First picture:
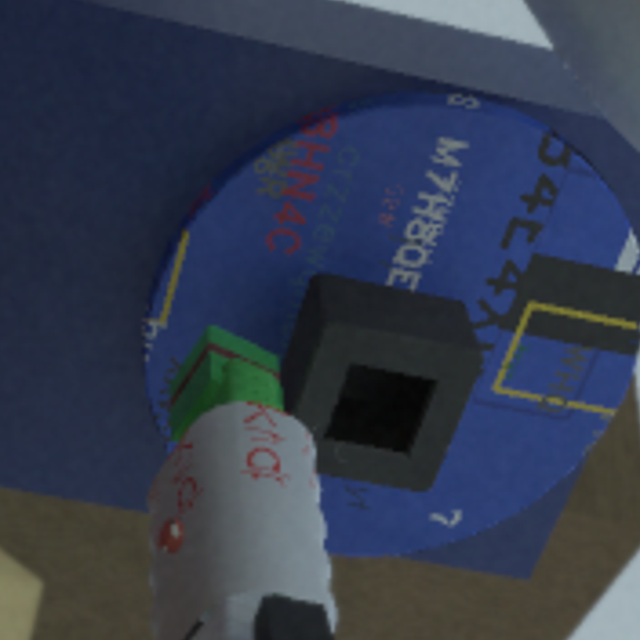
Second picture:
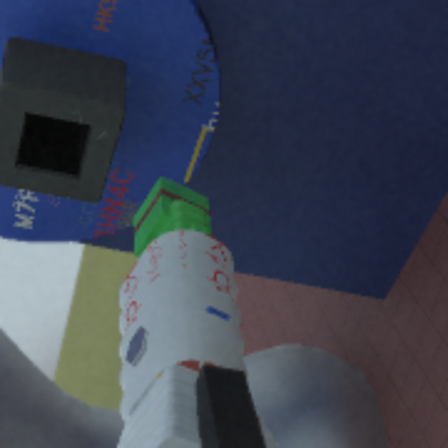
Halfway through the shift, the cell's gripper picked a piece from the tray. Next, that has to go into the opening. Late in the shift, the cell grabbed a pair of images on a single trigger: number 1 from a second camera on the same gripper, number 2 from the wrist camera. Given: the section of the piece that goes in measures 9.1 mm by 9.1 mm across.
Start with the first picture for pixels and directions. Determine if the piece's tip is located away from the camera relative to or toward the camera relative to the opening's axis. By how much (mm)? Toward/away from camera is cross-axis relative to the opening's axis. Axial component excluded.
13.4 mm toward
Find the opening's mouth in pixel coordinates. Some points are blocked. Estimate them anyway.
(379, 411)
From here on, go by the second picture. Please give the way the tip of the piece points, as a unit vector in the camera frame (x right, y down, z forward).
[0.00, -0.75, 0.67]
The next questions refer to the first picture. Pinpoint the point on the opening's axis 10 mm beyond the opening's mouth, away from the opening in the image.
(390, 456)
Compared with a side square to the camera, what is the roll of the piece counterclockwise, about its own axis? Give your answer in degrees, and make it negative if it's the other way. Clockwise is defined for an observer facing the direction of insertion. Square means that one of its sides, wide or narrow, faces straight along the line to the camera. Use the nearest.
-34.0
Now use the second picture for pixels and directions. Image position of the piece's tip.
(169, 193)
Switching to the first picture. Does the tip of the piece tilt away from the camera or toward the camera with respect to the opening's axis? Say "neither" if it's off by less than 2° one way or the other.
Toward
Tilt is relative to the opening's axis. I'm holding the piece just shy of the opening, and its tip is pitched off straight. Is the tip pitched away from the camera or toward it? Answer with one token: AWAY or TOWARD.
TOWARD
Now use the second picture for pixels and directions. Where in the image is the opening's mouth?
(53, 147)
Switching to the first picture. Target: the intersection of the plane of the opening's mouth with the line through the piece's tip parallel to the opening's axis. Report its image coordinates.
(220, 347)
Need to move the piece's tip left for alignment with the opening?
No
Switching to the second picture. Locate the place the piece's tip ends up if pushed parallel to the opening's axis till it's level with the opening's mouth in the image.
(169, 191)
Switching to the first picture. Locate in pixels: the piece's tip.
(221, 349)
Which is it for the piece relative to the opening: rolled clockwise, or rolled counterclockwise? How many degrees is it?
15.0° clockwise
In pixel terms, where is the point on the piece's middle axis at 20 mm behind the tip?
(228, 453)
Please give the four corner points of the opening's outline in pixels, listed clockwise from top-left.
(352, 366), (434, 382), (405, 455), (325, 440)
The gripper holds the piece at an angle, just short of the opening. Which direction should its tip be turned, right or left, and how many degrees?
Left, 2.4 degrees
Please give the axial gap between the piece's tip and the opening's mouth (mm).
0.4
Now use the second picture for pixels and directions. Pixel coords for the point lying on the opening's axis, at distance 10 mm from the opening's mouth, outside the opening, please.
(50, 186)
